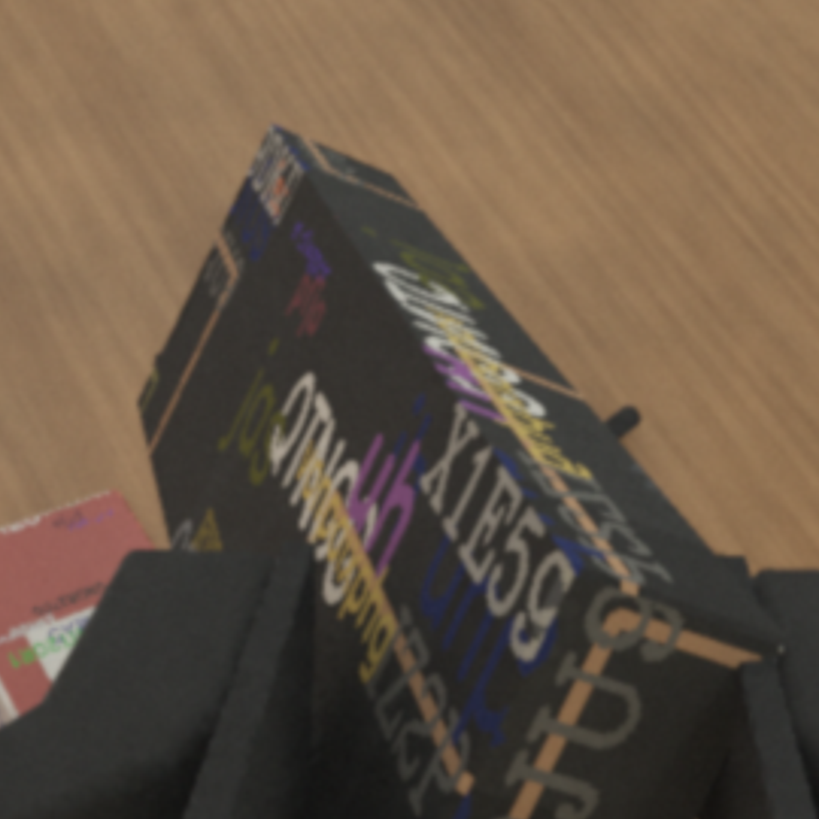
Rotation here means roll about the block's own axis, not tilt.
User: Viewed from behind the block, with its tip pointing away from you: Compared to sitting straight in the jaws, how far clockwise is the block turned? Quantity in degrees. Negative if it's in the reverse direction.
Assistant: +25
